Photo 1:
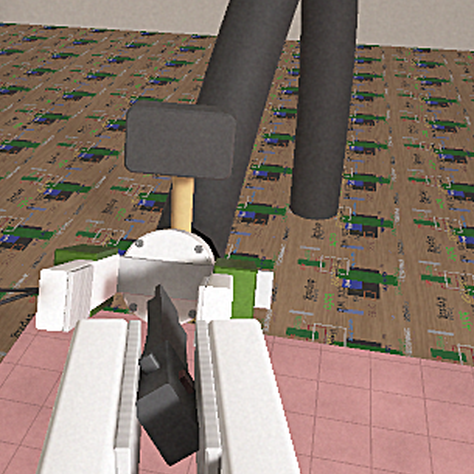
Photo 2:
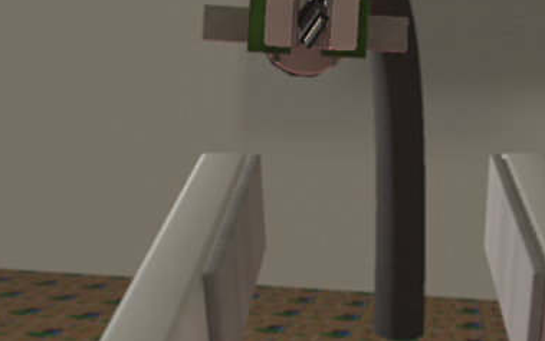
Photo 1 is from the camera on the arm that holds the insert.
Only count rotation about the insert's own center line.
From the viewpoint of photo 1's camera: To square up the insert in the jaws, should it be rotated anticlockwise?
No
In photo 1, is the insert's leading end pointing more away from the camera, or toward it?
Away
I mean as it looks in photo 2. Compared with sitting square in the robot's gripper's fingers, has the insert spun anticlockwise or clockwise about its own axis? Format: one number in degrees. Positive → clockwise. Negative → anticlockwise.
31
